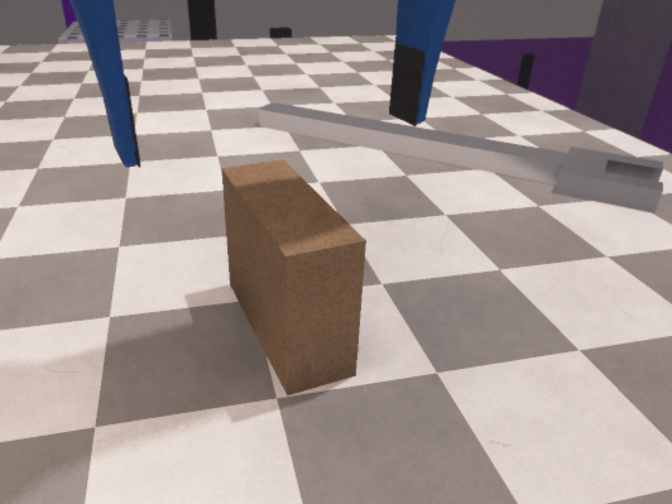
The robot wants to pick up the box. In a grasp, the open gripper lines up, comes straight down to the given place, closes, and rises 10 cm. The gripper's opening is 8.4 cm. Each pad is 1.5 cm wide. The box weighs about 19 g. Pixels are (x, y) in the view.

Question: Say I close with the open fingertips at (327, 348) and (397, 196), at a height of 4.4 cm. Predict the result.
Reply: It slips out as the fingers close.
